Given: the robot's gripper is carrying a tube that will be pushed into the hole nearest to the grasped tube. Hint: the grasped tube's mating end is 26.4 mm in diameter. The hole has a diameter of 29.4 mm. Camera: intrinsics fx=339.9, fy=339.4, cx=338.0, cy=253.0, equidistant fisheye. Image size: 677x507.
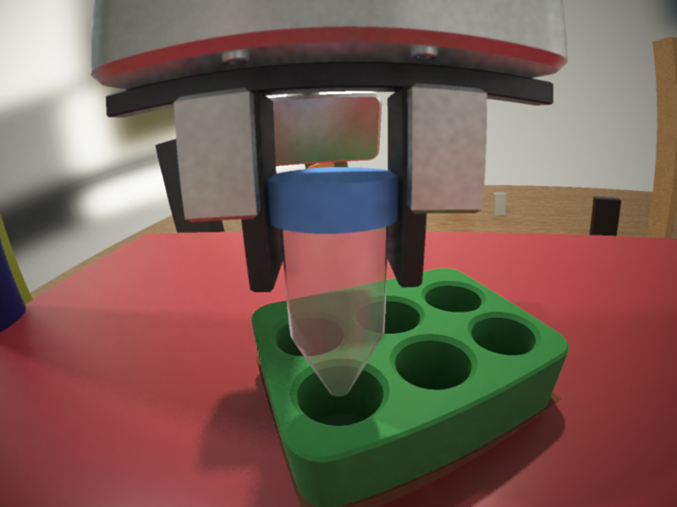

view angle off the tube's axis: 46.7°
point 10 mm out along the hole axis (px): [338, 367]

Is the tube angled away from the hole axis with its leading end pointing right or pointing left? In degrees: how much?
1.1° left
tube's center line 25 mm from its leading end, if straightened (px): [335, 324]
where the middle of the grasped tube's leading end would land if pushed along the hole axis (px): [339, 398]
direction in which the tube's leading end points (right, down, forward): [0.02, 0.94, 0.35]
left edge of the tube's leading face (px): [328, 389]
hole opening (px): [339, 389]
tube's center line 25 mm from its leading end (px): [337, 323]
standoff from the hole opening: 4.4 mm

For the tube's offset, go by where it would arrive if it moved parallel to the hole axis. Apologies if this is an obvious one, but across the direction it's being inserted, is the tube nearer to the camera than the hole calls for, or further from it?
nearer

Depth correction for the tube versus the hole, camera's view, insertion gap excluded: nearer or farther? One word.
farther
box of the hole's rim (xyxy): [296, 361, 383, 421]
